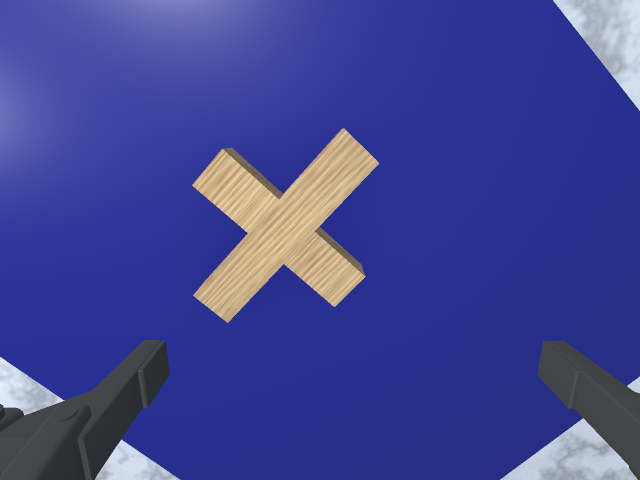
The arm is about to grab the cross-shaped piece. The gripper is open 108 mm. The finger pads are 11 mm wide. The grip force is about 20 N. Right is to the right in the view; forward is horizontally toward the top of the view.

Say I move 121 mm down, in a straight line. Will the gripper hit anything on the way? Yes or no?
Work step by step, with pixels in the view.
Path of the gripper's tip: (353, 357) to (336, 243)
Height above the table: 111 mm to -10 mm
After 91 mm, a finger hits the cross-shaped piece at (236, 268).
Answer: Yes

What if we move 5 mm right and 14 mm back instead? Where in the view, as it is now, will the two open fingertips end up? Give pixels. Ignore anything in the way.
(190, 398) and (549, 398)

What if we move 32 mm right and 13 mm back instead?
(278, 396) and (637, 397)

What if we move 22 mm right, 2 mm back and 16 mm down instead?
(254, 334) and (576, 335)

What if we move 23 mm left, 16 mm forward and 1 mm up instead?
(76, 308) and (465, 309)

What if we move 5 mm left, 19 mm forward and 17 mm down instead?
(167, 275) and (504, 275)

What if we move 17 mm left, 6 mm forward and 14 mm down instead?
(131, 316) and (465, 317)

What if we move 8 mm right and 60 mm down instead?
(239, 280) and (480, 281)

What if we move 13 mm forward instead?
(163, 316) and (546, 317)
